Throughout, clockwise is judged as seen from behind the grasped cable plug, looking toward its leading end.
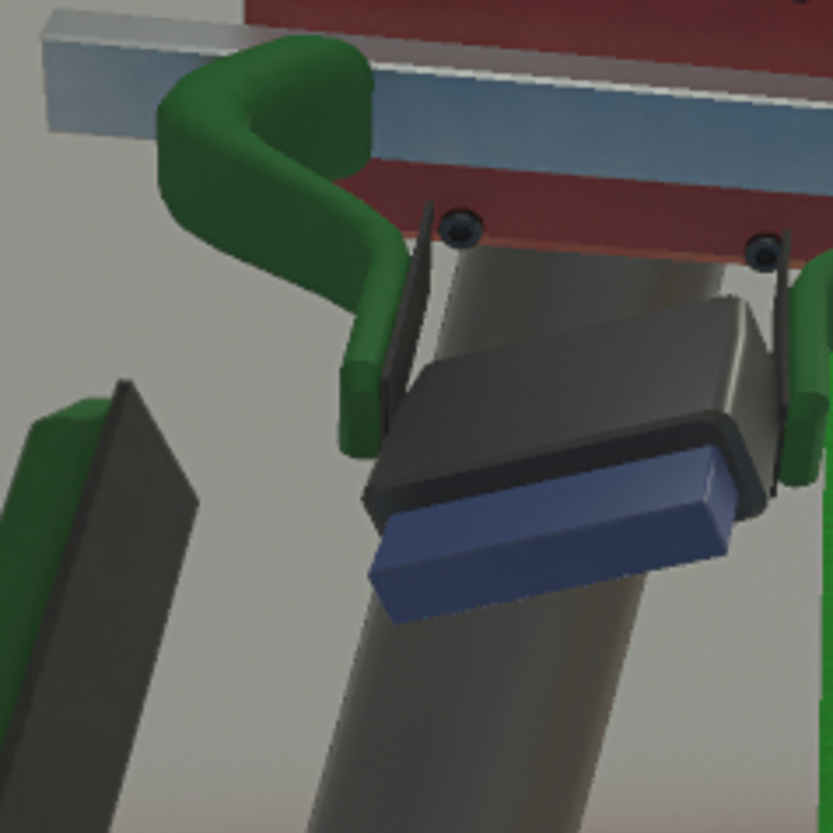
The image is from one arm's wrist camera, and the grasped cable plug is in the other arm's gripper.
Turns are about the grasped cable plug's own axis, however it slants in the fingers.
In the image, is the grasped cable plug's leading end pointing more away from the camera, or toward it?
Toward
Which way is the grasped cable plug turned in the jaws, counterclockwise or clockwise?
Clockwise
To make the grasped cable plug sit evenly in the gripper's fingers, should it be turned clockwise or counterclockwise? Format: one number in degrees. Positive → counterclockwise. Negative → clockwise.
24
